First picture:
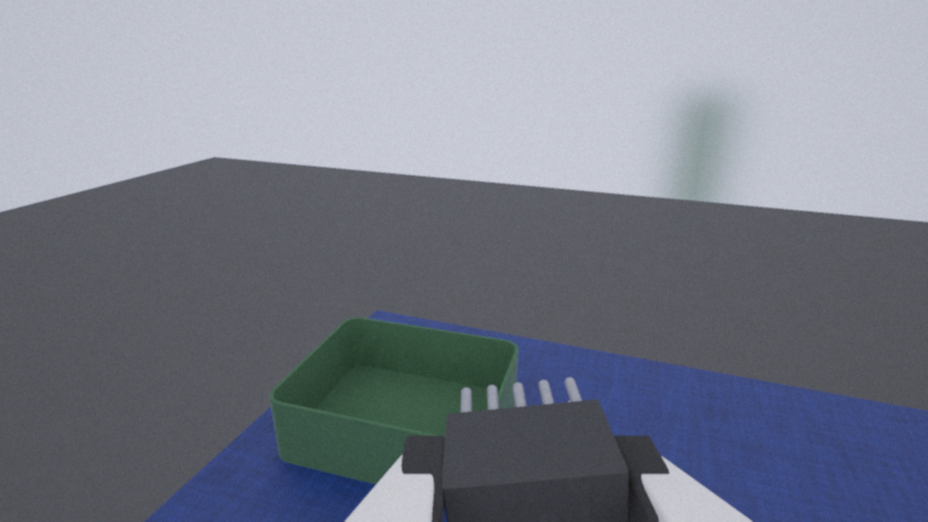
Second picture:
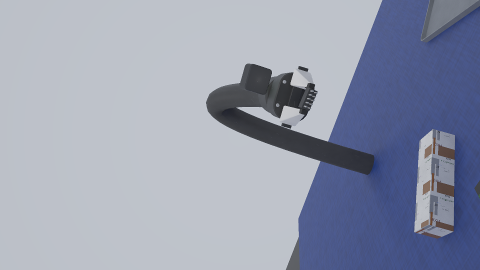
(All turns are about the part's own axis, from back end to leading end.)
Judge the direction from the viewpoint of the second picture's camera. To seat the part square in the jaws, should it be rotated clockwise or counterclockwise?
counterclockwise
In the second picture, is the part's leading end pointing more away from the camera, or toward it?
toward
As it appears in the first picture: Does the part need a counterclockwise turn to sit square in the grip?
no
